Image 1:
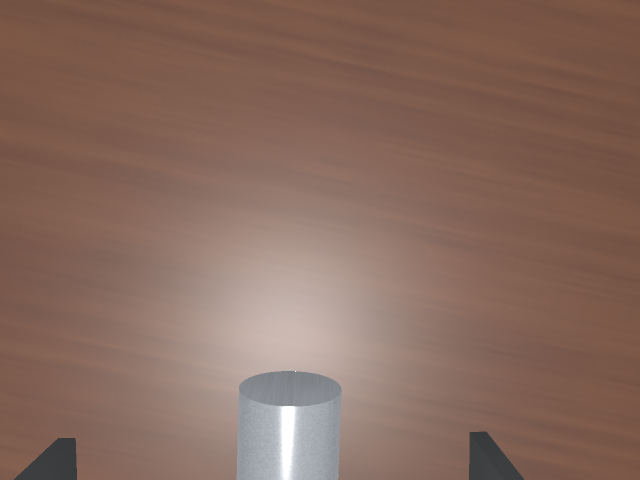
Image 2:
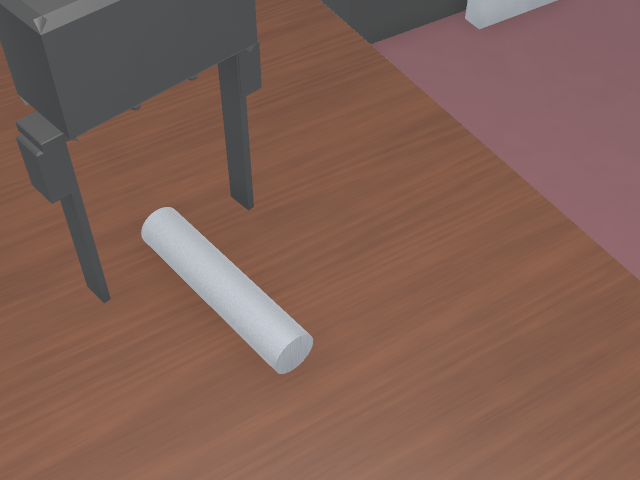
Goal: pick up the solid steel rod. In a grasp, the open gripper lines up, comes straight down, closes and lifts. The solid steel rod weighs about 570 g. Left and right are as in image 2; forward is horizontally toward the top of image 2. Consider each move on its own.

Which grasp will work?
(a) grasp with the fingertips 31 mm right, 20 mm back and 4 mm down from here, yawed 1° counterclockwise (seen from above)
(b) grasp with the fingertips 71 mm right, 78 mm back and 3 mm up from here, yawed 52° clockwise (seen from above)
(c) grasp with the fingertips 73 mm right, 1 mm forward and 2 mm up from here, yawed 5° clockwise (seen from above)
(a)

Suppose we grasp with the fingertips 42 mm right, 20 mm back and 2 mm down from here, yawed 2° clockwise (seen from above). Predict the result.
It's held firmly, and lifts cleanly.

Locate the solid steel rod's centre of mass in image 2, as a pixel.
[222, 285]

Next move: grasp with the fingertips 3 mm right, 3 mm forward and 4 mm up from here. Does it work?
No

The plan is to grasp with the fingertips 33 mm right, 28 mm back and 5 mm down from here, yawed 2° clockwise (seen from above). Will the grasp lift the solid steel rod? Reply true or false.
true

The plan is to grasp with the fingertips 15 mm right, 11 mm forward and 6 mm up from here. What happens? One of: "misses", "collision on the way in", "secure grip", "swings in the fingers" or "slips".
slips

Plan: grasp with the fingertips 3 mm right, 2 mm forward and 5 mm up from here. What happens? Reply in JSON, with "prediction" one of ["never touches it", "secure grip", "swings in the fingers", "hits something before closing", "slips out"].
{"prediction": "slips out"}
